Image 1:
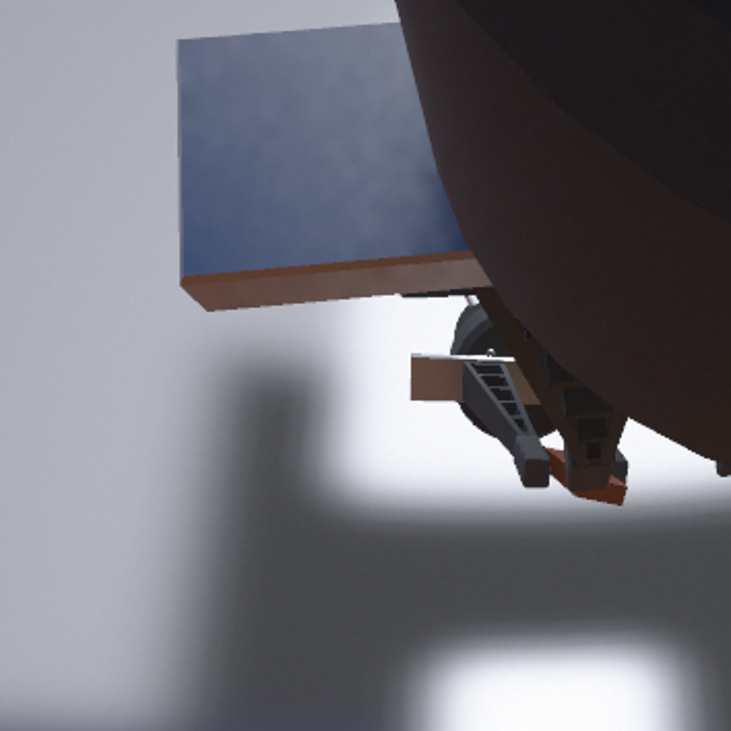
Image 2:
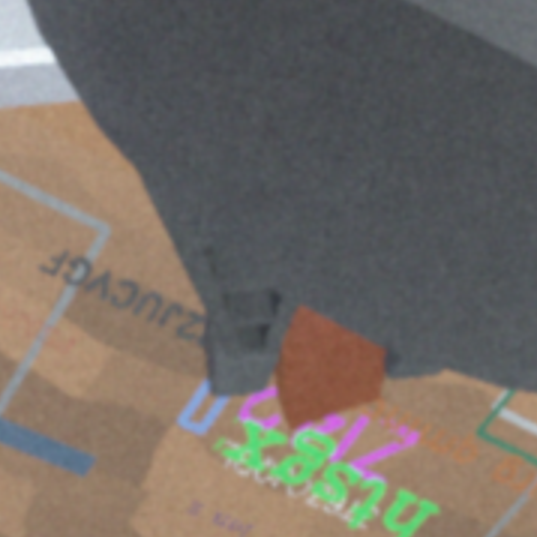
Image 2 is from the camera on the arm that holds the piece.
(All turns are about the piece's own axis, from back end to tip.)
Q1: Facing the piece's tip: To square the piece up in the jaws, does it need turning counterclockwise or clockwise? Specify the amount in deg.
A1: 13° counterclockwise
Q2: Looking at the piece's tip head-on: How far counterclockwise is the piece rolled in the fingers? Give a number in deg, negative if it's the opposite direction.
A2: -13
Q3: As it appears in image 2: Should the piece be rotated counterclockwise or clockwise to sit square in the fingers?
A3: clockwise
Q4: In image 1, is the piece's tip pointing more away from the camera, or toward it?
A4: toward
